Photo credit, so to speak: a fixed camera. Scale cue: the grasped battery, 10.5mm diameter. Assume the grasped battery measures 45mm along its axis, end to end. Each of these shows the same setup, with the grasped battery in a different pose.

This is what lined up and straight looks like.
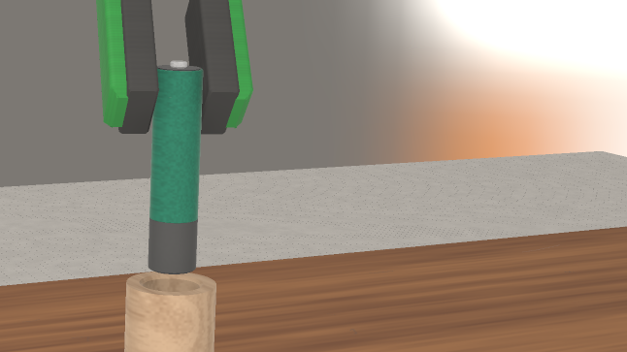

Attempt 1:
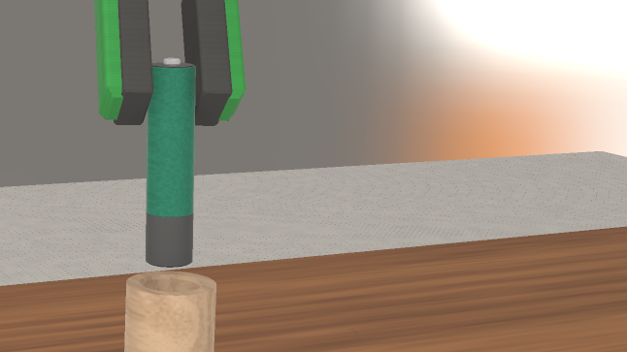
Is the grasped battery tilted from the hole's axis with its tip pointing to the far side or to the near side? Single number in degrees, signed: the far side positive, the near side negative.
0
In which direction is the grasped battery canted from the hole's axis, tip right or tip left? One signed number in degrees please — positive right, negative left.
1
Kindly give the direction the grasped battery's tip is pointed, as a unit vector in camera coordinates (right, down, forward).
[-0.02, 0.99, 0.16]

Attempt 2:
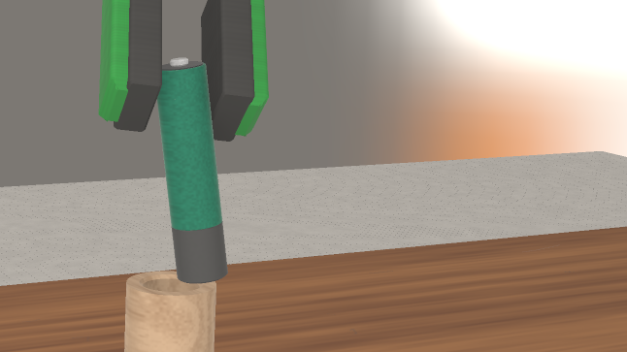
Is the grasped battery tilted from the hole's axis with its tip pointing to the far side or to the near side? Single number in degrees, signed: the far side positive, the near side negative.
2
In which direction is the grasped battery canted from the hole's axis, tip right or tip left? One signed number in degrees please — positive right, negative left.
8
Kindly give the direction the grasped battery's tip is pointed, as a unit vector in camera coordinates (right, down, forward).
[0.11, 0.98, 0.19]

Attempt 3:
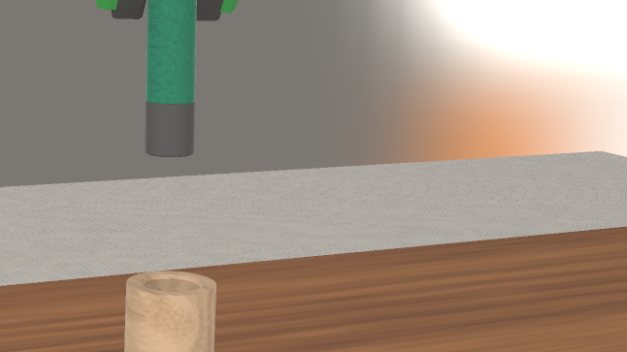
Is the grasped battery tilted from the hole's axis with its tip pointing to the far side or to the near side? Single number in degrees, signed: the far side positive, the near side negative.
-2
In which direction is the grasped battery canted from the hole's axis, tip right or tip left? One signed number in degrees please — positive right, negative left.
1
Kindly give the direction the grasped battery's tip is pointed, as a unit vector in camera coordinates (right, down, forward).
[-0.02, 0.99, 0.13]

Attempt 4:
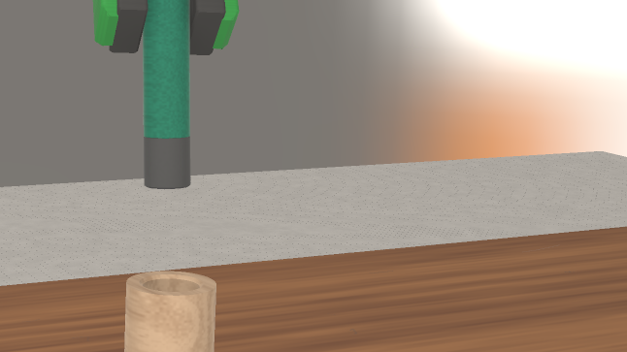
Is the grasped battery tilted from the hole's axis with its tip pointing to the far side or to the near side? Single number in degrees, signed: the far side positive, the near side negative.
-4
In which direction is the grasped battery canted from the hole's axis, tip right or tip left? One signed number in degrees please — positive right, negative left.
2
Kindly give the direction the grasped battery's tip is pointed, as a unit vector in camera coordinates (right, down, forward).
[0.01, 1.00, 0.10]

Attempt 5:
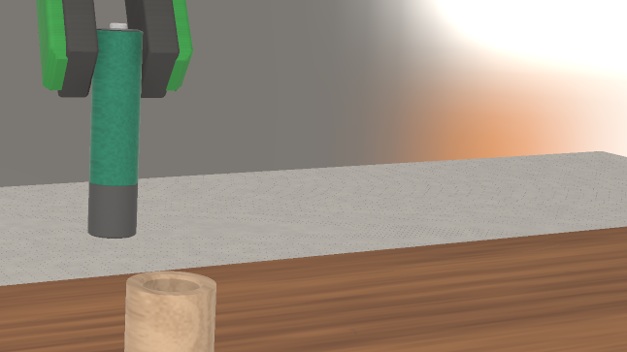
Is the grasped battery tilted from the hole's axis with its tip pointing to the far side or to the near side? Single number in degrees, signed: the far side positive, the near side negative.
-3
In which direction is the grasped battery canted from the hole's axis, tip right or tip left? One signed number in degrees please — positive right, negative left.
0
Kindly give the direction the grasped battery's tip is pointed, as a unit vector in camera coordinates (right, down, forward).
[-0.04, 0.99, 0.11]

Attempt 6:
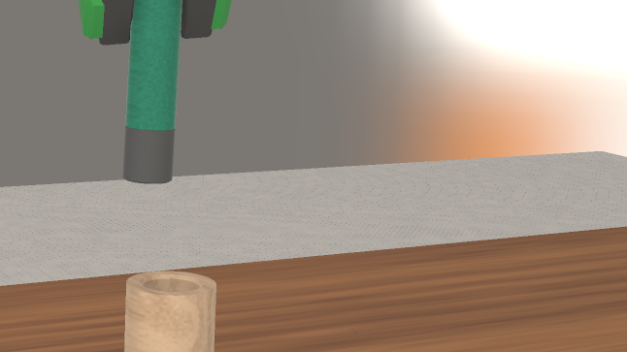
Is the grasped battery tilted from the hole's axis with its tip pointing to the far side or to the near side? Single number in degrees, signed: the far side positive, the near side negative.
-1
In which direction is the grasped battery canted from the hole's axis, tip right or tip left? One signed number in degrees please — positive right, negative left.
-1
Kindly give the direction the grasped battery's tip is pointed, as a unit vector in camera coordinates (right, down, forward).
[-0.06, 0.99, 0.14]

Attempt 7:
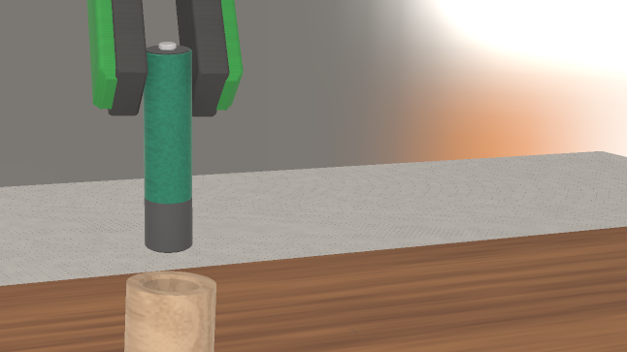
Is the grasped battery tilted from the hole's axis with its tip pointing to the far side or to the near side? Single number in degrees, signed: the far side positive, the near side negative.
6
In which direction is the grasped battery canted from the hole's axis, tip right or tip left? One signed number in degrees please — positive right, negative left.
2
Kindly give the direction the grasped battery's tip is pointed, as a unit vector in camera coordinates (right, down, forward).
[0.00, 0.96, 0.26]
